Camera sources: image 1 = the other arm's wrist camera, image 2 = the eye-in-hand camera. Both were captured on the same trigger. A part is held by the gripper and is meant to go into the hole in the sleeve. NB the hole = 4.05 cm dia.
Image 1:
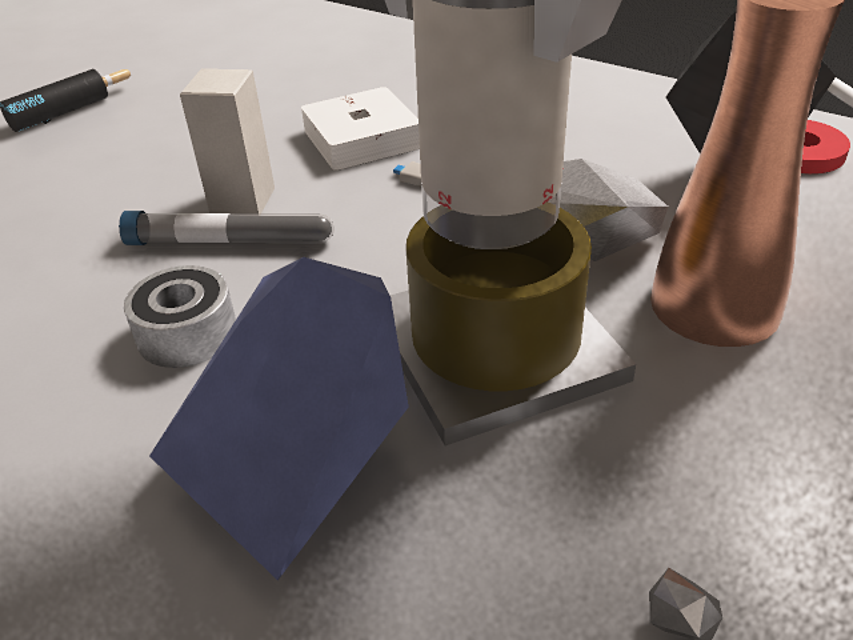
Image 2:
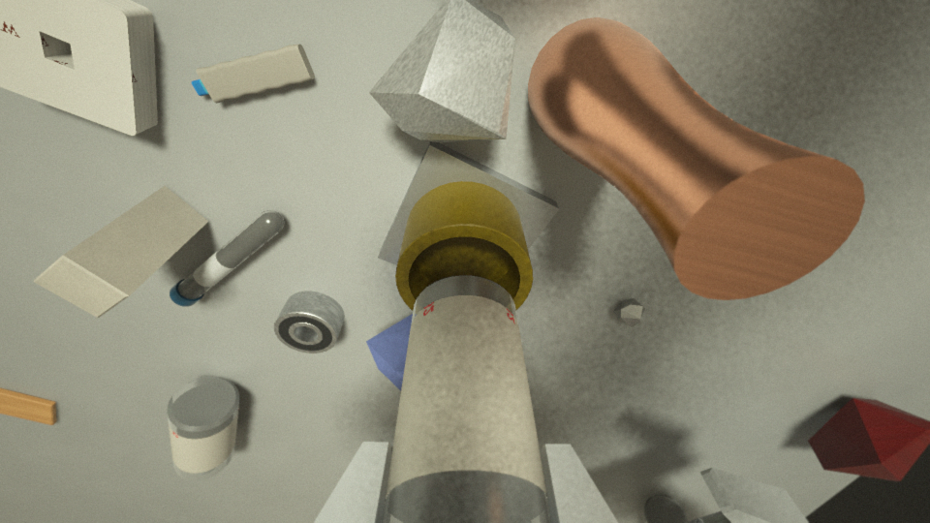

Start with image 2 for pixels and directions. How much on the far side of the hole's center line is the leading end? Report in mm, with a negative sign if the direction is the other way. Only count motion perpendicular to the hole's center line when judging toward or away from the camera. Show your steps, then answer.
Image 2: leading end at [464, 310], hole at [464, 283]
Image 1: leading end at [490, 214], hole at [497, 241]
Let g be the gap along the axis, d the offset away from image 2's camera, and s the offset to the right in image 2
s ≈ 0.0 mm
In image 2 it looks 9.5 mm out along the axis: 0.66 g + 0.76 d = 9.5
In image 1 it looks 7.0 mm out along the axis: 0.82 g - 0.46 d - 0.34 s = 7.0
Solving: g = 10.5 mm, d = 3.4 mm
So: +3.4
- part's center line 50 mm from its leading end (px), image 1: [493, 22]
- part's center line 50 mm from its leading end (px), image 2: [465, 461]
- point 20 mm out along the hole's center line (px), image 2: [464, 324]
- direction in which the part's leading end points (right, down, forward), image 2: [-0.01, -0.61, 0.79]
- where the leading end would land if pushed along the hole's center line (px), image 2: [464, 290]
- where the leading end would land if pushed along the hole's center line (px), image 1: [490, 247]
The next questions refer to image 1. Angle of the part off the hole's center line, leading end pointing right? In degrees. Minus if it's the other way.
0
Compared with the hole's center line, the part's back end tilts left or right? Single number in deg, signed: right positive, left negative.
0
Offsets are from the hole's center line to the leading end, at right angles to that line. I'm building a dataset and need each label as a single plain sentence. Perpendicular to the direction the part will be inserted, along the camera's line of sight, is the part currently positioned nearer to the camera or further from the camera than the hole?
It is positioned nearer to the camera.
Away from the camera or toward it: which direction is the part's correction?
Away from the camera.
